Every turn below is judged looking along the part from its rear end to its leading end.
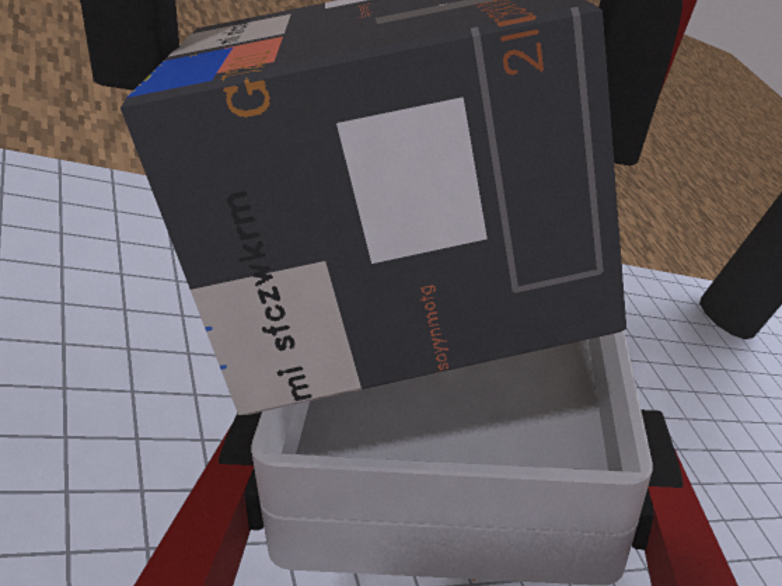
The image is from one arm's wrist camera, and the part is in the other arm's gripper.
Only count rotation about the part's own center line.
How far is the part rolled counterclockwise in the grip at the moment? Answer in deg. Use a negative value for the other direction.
+8.5
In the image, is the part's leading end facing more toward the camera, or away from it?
away
